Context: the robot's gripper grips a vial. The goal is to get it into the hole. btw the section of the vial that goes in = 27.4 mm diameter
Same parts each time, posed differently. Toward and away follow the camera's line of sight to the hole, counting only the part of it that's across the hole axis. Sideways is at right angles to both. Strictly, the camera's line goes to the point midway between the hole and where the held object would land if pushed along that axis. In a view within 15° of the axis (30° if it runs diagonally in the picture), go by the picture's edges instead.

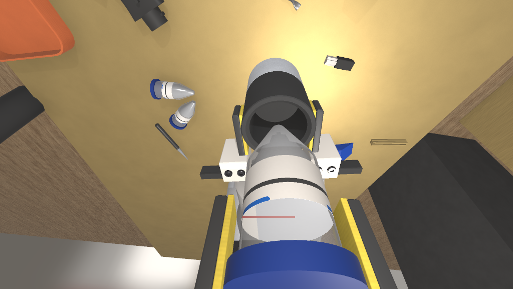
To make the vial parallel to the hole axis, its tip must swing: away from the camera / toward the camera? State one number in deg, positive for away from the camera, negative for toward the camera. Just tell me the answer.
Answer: 0.0
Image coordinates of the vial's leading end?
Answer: (278, 130)
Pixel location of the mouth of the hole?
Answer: (278, 130)
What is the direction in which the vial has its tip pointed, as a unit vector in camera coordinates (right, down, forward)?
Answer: [0.03, -0.65, 0.76]

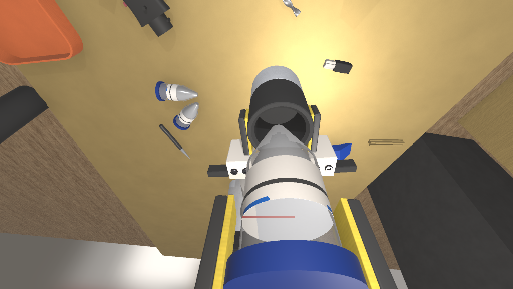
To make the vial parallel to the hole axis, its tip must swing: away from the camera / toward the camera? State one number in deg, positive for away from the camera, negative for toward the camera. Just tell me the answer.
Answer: 0.0
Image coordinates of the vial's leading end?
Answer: (278, 130)
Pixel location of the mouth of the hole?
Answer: (280, 132)
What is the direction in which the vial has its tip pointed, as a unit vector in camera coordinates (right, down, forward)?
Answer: [0.03, -0.65, 0.76]

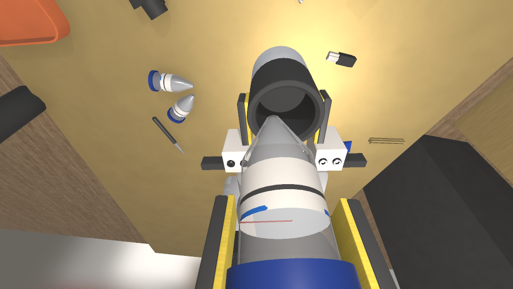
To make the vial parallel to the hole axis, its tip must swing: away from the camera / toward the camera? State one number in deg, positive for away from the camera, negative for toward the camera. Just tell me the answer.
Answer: 8.3
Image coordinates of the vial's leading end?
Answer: (273, 120)
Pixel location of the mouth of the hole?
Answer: (285, 118)
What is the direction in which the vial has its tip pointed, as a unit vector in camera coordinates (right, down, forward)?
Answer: [-0.01, -0.75, 0.66]

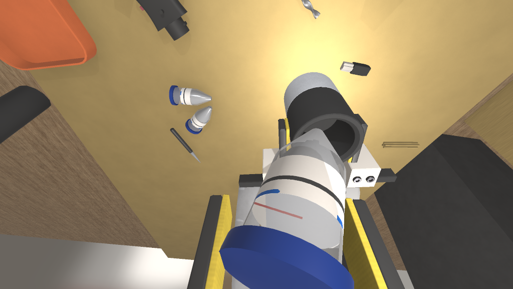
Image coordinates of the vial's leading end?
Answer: (316, 134)
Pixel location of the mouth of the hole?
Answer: (327, 144)
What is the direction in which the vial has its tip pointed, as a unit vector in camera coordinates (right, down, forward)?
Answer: [0.37, -0.60, 0.71]

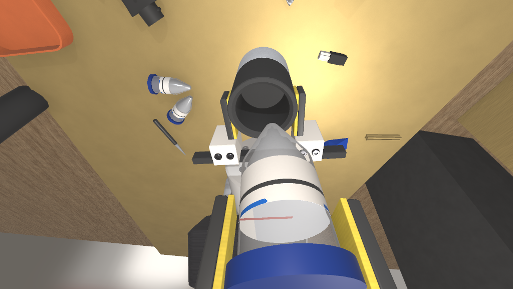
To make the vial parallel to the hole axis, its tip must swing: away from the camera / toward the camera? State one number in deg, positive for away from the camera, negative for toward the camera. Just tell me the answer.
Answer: 1.6
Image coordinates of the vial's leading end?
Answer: (271, 128)
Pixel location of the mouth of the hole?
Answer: (262, 111)
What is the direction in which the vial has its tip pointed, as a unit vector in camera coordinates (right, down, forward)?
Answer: [-0.02, -0.67, 0.74]
